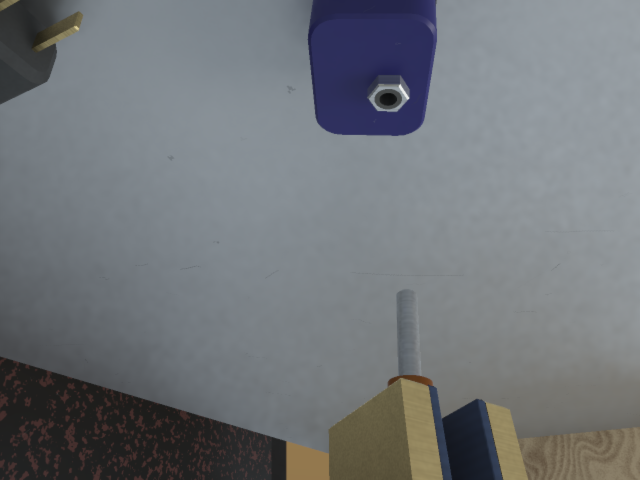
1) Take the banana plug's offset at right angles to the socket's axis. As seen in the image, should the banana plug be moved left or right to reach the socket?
Left
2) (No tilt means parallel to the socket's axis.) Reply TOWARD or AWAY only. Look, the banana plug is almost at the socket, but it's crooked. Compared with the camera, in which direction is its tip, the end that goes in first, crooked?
AWAY
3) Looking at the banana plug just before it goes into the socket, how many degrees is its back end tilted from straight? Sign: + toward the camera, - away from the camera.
+6°
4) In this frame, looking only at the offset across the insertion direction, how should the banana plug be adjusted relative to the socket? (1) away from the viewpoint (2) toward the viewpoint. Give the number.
1
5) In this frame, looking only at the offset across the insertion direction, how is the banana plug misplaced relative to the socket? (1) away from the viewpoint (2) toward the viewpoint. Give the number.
2
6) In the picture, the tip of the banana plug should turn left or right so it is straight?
right
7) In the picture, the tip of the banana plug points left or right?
left
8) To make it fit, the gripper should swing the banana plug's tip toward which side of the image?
Right
